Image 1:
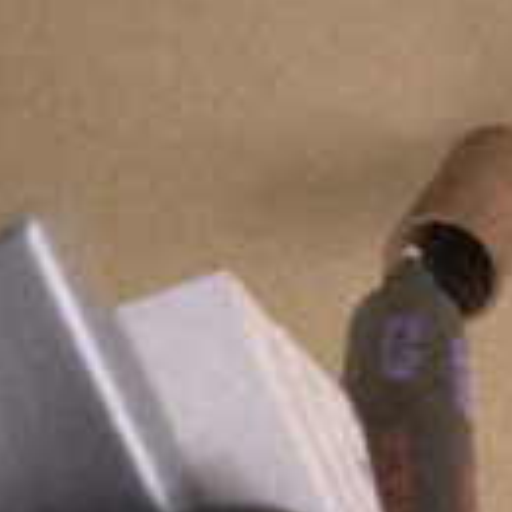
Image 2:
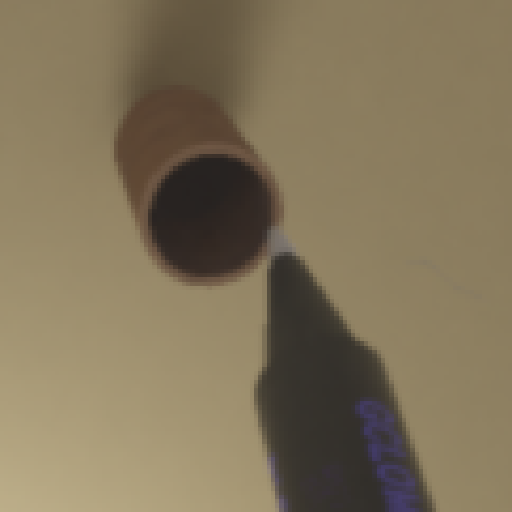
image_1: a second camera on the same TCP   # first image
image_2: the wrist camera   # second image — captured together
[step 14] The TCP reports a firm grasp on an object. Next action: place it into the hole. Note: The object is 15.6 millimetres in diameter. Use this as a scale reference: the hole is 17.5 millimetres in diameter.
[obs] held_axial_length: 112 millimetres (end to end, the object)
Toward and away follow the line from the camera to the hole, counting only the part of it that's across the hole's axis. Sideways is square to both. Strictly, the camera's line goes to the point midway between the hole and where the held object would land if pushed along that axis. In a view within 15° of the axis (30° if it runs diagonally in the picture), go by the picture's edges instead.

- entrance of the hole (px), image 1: (441, 271)
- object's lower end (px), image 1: (410, 251)
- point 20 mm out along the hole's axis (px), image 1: (407, 328)
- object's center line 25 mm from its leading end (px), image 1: (408, 310)
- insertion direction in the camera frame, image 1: [0.21, -0.51, 0.83]
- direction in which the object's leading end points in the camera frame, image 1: [-0.05, -0.45, 0.89]
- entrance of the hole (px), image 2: (211, 216)
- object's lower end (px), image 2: (275, 231)
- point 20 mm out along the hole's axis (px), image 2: (233, 257)
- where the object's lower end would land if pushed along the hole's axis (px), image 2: (264, 215)
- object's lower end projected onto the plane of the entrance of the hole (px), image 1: (424, 230)
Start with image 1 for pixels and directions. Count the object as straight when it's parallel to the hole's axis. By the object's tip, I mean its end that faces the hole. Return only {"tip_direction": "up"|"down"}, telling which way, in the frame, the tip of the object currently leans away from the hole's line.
{"tip_direction": "down"}
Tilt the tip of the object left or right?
Right
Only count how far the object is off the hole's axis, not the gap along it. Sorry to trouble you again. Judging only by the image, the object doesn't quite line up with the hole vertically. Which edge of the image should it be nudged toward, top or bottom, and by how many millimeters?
Bottom, 7 mm
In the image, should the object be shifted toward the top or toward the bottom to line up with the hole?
Toward the bottom
